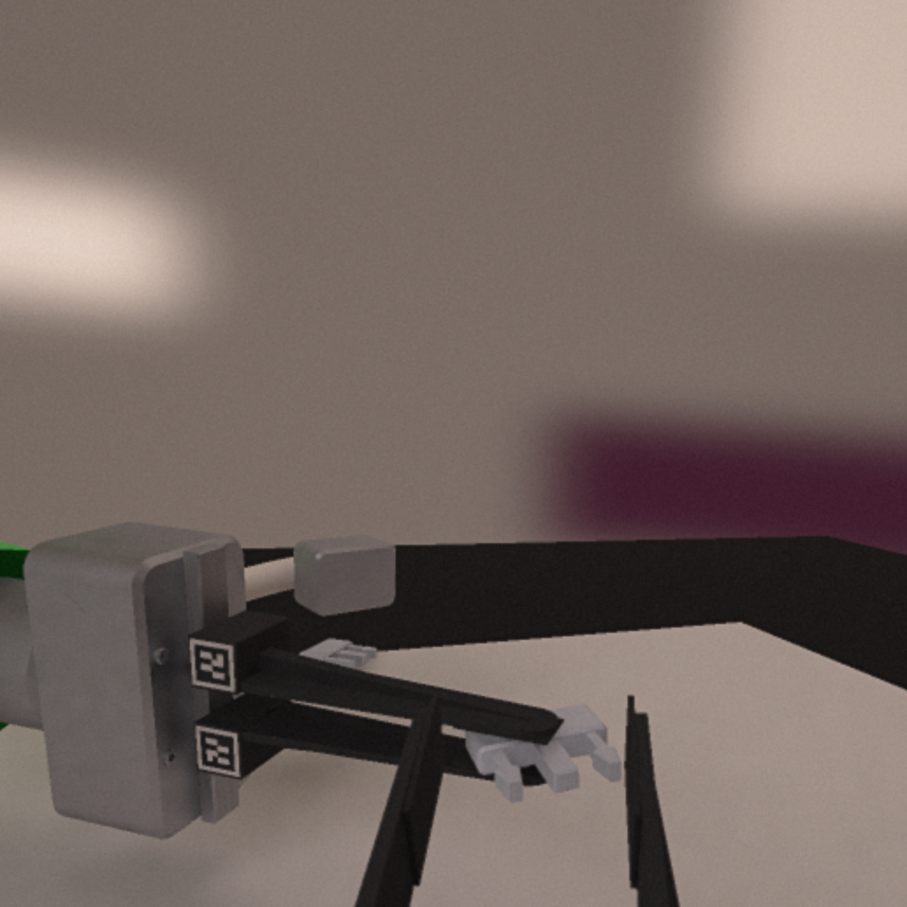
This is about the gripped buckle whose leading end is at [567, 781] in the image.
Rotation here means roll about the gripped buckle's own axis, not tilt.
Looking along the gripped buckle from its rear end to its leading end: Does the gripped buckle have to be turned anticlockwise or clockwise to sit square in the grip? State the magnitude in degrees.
5° anticlockwise
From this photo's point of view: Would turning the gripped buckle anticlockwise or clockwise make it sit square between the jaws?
clockwise
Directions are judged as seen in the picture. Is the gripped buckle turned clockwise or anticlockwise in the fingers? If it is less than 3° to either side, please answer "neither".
anticlockwise
